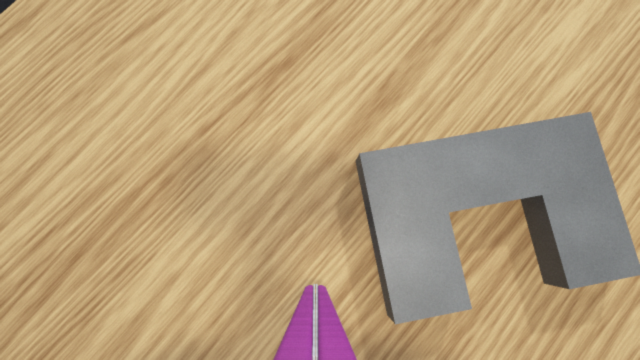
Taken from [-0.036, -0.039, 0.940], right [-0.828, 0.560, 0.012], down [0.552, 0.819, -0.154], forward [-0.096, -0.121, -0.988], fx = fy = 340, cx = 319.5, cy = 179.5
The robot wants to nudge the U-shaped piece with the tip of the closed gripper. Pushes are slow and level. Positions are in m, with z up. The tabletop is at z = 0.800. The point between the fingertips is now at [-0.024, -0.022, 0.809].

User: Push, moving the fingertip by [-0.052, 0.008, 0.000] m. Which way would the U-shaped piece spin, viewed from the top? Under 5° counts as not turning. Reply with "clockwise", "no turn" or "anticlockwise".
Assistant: no turn
